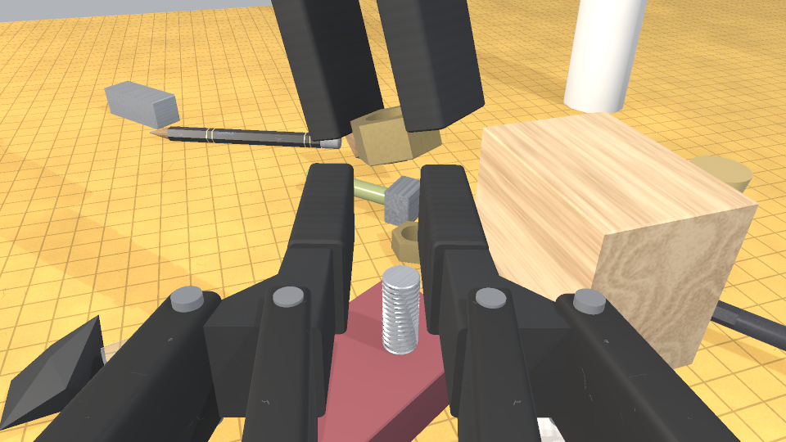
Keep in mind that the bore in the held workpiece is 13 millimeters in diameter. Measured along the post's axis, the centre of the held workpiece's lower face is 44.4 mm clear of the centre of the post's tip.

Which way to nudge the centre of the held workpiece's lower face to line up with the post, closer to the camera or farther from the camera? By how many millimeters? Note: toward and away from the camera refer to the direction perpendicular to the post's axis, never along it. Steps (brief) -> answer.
Lower end at (400, 152), post at (401, 276)
Gap along the axis ≈ 44.4 mm
Pushed straight on, it lands at (397, 287)
Its miss has a component of 11.7 px closer to the camera
Scale that way ≈ 2.1 px/mm
Offset = 11.7 / 2.1 = 5.6 mm
=> Farther, 5.6 mm
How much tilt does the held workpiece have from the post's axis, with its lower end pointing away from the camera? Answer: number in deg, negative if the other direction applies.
-13
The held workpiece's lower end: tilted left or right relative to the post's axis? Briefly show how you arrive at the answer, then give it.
Lower end at (400, 152)
10 mm back along its center line: (391, 114)
If it were straight, that would be at (400, 115)
The difference has a component of 9.8 px left
At about 4.05 px/mm, that's 9.8 / 4.05 = 2.4 mm
Its top leans asin(2.4 / 10) = 14° that way, so its lower end points right
=> Right
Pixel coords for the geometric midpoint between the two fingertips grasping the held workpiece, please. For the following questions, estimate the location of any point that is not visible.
(395, 123)
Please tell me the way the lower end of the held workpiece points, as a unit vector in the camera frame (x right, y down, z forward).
[0.23, 0.92, 0.33]
